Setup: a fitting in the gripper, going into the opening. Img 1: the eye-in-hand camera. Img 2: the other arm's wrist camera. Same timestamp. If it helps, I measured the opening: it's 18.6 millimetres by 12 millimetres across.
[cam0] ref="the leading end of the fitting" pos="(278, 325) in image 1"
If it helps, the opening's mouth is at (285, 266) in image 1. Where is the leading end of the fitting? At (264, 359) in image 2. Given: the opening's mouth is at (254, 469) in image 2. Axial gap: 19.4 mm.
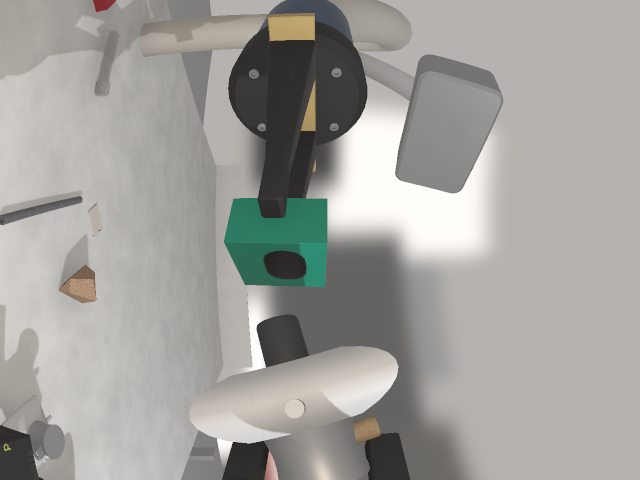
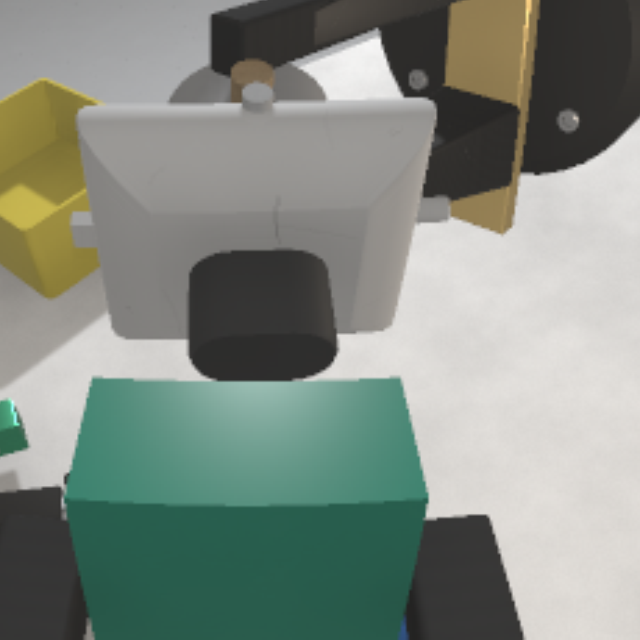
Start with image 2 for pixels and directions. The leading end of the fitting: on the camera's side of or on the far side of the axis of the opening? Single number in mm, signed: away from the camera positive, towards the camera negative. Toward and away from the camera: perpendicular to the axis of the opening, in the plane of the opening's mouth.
0.7
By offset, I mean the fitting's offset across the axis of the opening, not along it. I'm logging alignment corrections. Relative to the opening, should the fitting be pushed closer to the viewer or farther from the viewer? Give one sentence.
It should be pushed closer to the viewer.
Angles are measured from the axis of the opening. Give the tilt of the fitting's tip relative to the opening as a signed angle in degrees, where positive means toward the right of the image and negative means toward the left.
+2°
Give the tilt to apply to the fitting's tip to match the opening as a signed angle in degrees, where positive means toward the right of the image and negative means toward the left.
-2°
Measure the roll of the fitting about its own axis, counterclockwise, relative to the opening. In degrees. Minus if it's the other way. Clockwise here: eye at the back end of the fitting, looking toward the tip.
0
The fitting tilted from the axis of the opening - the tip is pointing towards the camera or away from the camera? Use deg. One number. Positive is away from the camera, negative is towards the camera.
18
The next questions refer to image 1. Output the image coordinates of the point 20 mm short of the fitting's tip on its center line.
(297, 393)
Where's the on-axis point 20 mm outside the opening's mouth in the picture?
(280, 328)
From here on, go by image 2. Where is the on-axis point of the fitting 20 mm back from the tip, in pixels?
(256, 237)
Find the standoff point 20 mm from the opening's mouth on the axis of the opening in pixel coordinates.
(253, 351)
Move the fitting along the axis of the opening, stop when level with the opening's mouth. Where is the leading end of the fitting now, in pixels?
(267, 473)
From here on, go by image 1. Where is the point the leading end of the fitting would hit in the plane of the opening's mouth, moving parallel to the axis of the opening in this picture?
(282, 264)
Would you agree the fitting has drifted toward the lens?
Yes
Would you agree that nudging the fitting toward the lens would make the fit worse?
Yes
